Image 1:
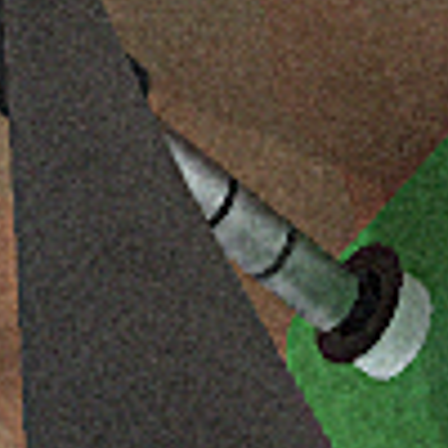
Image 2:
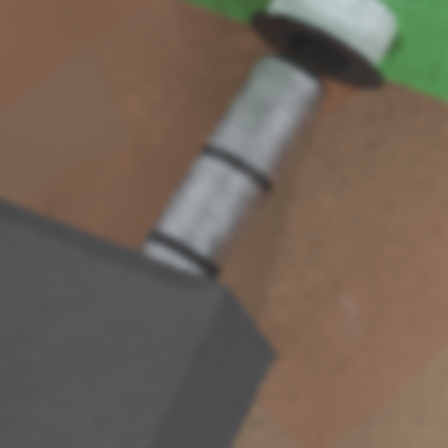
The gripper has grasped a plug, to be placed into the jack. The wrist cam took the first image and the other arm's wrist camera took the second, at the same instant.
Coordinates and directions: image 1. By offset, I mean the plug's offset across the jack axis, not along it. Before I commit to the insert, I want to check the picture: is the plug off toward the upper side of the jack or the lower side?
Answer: It's off toward the lower side in the picture.
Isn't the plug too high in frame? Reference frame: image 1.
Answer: No
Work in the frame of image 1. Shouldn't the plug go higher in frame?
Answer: Yes
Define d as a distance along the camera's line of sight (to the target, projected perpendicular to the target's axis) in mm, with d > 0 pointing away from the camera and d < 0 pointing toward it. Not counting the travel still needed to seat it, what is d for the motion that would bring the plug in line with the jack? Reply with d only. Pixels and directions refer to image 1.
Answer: 1.9
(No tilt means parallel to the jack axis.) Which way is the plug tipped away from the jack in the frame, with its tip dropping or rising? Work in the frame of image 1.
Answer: dropping
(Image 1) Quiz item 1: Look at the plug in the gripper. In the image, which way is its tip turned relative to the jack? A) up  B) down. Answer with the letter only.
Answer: B
